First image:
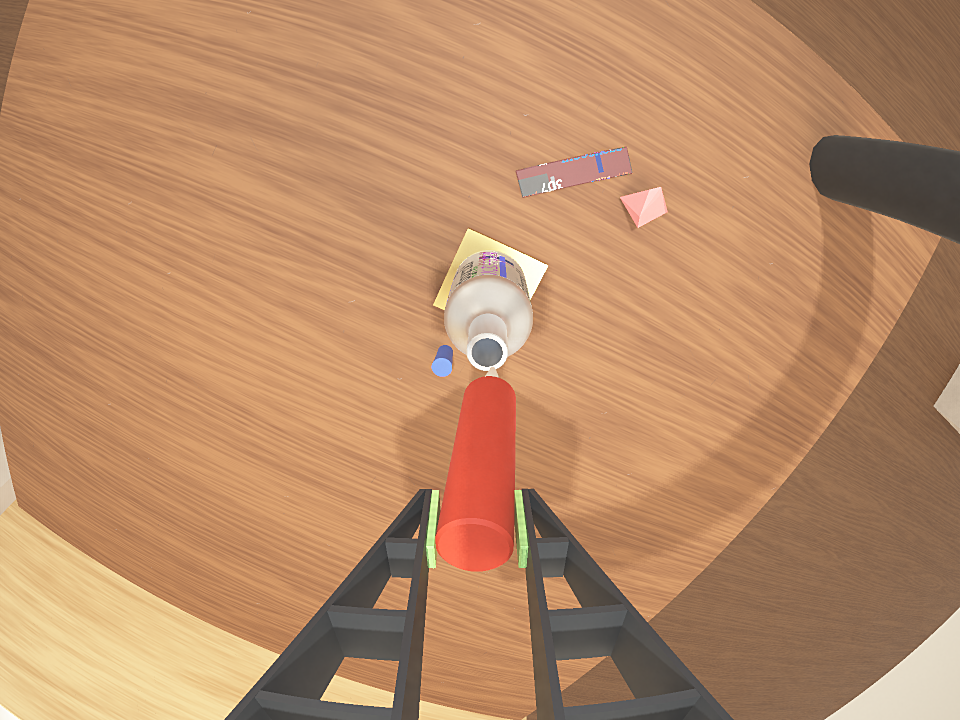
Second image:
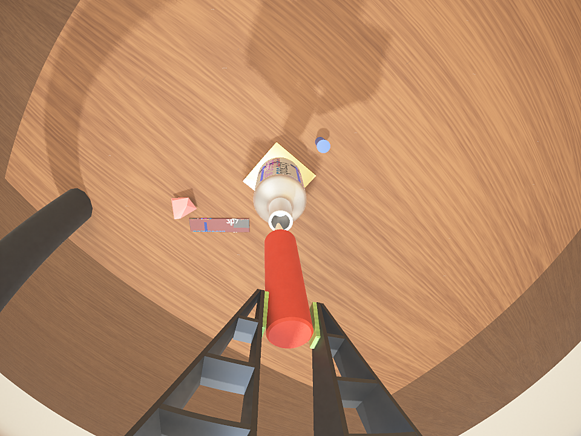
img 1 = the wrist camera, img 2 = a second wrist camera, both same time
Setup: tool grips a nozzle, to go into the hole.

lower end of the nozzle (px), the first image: (492, 369)
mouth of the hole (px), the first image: (487, 352)
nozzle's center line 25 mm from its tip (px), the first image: (489, 399)
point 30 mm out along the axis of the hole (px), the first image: (485, 385)
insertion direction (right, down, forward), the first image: [0.03, -0.42, 0.91]
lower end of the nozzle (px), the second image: (278, 224)
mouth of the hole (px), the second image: (280, 221)
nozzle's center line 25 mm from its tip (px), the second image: (280, 243)
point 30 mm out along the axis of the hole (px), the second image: (281, 242)
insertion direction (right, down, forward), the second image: [-0.04, -0.43, 0.90]
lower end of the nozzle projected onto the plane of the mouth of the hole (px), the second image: (278, 217)
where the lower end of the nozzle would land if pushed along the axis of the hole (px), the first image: (492, 358)
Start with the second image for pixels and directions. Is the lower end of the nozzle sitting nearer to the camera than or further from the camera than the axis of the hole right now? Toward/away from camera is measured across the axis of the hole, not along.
nearer
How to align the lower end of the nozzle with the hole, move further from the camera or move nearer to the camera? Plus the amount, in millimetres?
3.3 mm further
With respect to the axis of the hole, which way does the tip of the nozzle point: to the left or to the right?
left
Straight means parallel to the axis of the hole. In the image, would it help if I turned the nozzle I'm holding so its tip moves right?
Yes
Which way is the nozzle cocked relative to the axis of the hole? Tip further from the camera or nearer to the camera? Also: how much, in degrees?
1° nearer
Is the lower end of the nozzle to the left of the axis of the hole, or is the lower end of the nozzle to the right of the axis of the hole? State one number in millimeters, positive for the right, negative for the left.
-1.6
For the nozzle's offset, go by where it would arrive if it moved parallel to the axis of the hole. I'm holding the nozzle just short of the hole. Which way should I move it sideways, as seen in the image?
Right.
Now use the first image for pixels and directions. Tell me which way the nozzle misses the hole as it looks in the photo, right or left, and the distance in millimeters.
Right, 2.5 millimeters
